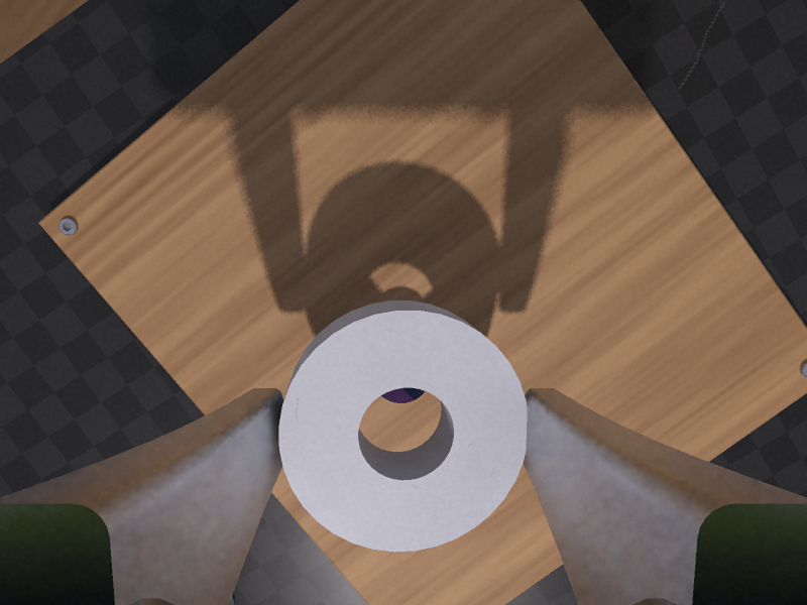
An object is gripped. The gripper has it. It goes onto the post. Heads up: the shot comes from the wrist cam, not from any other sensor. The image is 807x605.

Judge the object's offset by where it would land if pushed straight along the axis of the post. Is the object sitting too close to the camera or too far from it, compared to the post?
Too far
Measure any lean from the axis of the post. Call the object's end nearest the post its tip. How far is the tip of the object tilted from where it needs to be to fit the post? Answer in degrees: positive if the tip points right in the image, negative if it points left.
-6.2°
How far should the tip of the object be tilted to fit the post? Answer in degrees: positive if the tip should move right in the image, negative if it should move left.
+6.2°
